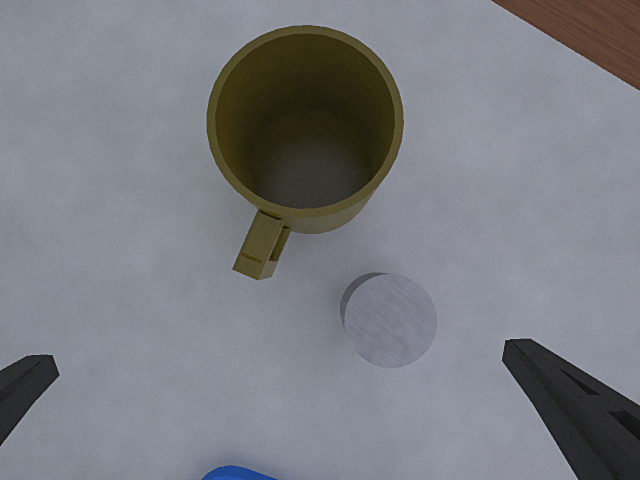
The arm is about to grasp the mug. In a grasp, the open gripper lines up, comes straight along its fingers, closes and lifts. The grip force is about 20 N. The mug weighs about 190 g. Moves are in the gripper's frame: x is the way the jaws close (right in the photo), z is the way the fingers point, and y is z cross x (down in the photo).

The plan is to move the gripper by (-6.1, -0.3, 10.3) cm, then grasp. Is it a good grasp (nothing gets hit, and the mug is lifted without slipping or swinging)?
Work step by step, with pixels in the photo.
Open fingertips: (71, 218) and (275, 211)
Their height above the table: 4.1 cm
Way in: a finger hits the mug at (271, 235).
Answer: No.
